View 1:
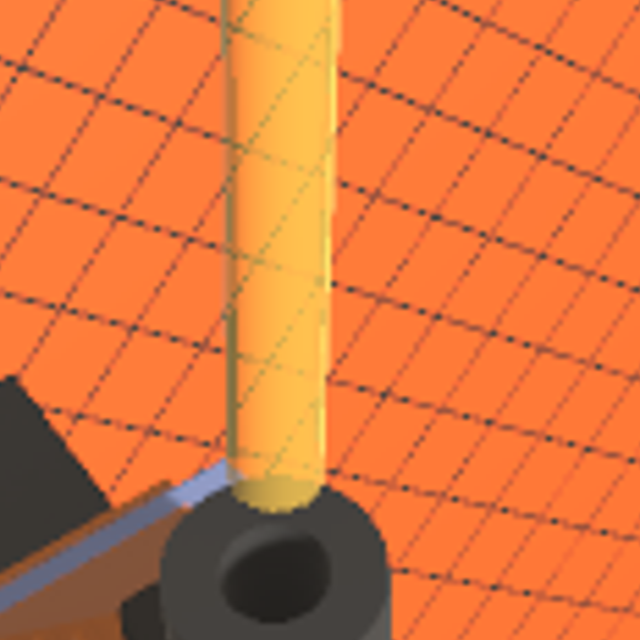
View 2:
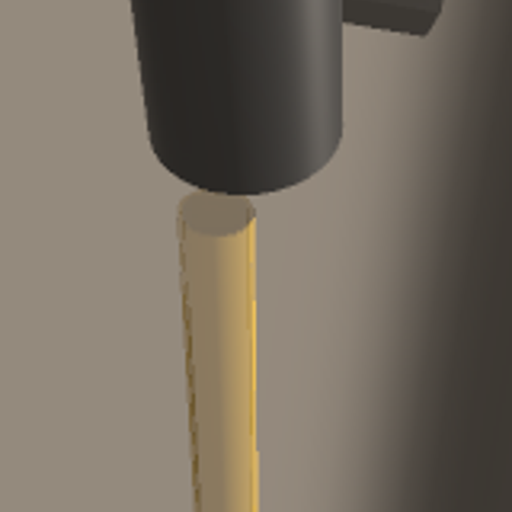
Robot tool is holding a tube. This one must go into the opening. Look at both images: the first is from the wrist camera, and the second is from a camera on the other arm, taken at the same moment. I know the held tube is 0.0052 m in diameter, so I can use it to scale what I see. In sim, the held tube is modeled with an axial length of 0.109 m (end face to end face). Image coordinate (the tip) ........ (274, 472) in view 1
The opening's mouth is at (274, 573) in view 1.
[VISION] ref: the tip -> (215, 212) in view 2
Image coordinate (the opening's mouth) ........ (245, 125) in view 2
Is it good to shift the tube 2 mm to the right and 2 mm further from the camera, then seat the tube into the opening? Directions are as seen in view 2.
No. Tilt the tube's rear end 3° to the right and 5° further from the camera, pivoting on its tip. Then make that move, and slide it straight in.
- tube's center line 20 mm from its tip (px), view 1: (277, 225)
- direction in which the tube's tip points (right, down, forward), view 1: [-0.07, 0.63, 0.77]
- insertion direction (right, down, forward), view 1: [-0.03, 0.57, 0.82]
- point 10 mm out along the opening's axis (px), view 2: (253, 238)
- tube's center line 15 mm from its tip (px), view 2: (221, 373)
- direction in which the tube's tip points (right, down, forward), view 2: [0.04, -0.58, -0.82]
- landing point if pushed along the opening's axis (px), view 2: (209, 145)
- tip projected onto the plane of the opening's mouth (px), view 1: (279, 527)

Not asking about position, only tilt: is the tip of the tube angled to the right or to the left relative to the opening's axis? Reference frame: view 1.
left

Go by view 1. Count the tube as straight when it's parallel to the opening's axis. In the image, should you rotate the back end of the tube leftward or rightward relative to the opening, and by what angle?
Leftward, 3°
